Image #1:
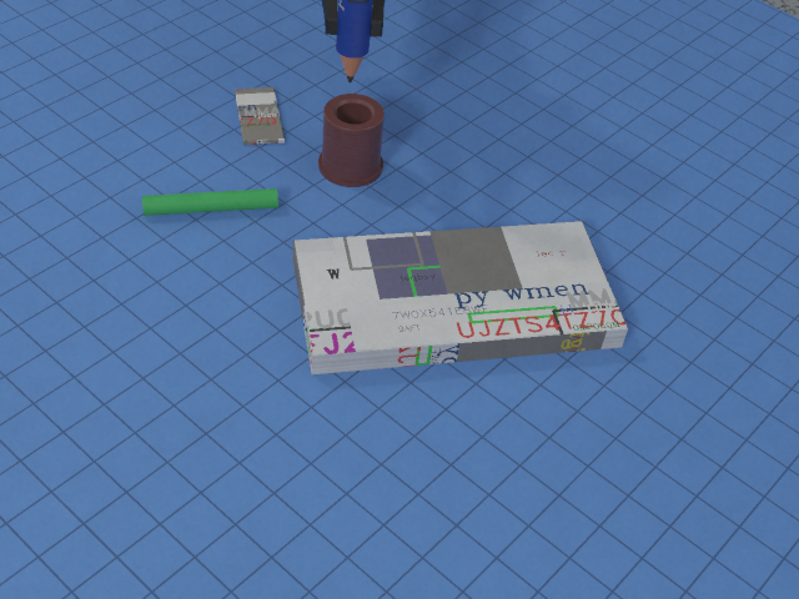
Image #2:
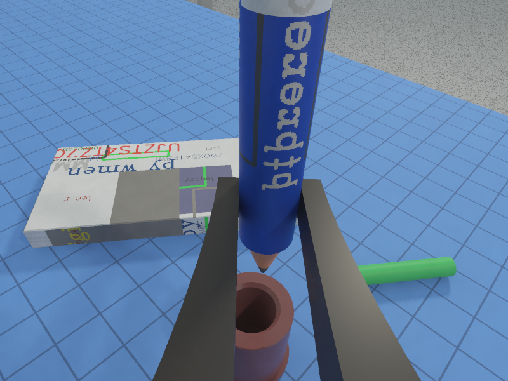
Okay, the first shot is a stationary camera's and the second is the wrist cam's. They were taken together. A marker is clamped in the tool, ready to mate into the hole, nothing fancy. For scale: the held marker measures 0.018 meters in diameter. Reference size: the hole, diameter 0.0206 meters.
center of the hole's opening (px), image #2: x=251, y=307

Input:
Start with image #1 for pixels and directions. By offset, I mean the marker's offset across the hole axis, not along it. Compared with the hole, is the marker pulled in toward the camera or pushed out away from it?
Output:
Pulled in

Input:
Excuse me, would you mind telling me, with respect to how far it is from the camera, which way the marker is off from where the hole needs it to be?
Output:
Too near the camera
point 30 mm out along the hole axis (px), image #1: x=356, y=67

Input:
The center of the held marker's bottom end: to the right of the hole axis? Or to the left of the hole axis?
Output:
left

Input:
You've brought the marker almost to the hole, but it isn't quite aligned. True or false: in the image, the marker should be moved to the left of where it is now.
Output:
False
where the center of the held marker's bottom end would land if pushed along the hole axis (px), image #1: x=348, y=113
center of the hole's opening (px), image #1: x=354, y=111
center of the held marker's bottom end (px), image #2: x=262, y=270
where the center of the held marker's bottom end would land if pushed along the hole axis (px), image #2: x=259, y=302

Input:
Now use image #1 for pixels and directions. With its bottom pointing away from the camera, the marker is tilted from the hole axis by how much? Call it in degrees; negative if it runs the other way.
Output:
0
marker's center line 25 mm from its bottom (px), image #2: x=266, y=225
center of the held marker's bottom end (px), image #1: x=350, y=81
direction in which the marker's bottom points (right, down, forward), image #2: [-0.02, 0.73, 0.68]

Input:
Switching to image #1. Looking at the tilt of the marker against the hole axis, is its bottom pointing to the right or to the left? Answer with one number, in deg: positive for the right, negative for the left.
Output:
-1
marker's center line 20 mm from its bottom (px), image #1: x=352, y=51
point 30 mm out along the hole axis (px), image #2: x=254, y=262
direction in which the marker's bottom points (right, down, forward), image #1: [-0.09, 0.69, 0.72]

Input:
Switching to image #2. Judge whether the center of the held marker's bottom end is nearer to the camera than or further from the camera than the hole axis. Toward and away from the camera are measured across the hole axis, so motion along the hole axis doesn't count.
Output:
further

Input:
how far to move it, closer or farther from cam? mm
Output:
closer, 3 mm
